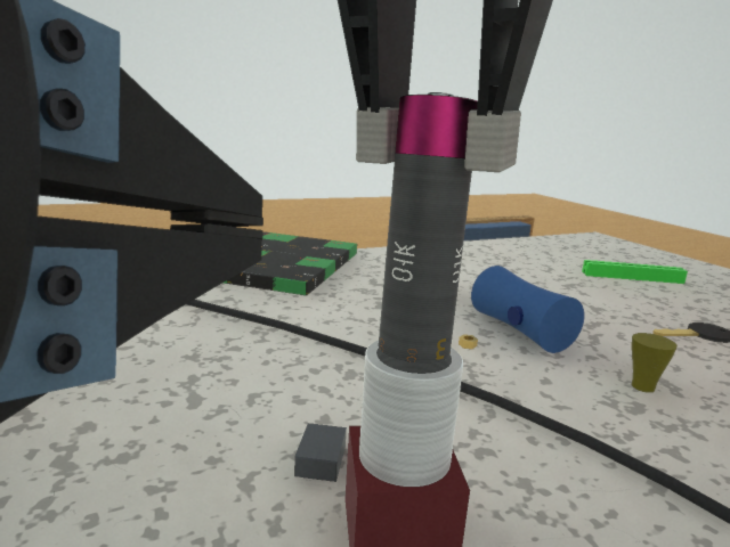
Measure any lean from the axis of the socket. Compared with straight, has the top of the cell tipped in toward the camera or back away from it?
It has tipped 5 degrees back away from the camera.

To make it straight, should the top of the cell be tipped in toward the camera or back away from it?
It should be tipped 5 degrees in toward the camera.
